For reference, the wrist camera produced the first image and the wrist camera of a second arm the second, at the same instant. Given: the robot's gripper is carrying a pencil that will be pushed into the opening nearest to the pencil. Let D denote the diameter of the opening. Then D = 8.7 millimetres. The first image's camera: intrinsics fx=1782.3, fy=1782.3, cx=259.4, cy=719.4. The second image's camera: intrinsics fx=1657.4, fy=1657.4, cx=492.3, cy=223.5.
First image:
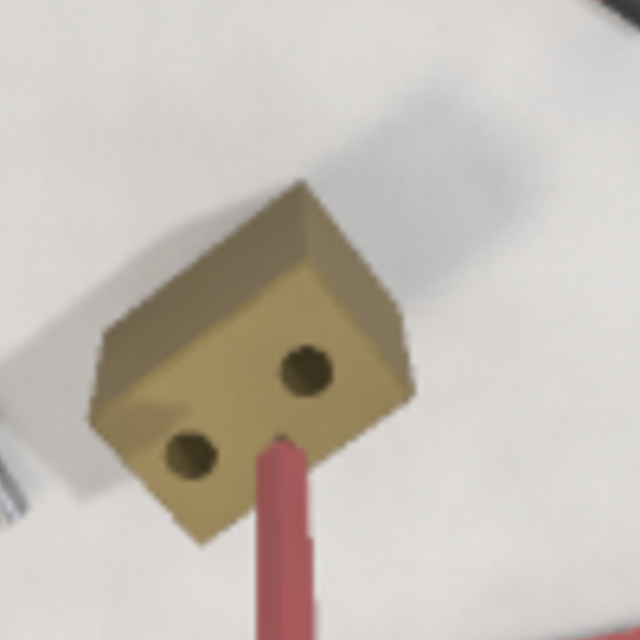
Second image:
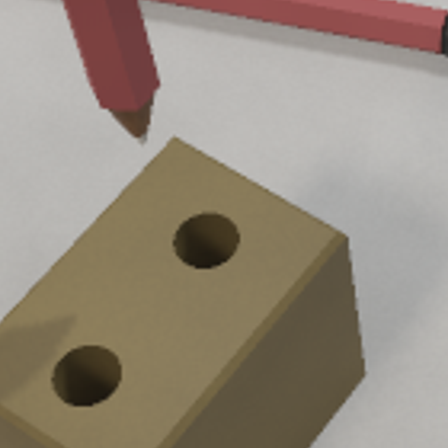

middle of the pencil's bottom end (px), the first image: [281, 433]
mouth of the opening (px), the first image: [306, 372]
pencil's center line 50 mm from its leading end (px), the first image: [285, 599]
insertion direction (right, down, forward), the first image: [0.00, -0.55, 0.84]
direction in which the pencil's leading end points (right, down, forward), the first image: [0.00, -0.55, 0.84]
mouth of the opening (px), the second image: [206, 240]
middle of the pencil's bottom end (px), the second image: [142, 142]
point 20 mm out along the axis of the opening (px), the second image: [183, 153]
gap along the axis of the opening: 23.9 mm
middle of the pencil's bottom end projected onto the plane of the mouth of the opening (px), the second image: [174, 248]
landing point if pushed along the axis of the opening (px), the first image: [279, 371]
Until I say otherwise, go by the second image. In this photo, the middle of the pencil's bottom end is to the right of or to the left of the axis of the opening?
left
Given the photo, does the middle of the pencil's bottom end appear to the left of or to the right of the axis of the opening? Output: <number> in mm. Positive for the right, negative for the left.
-4.3
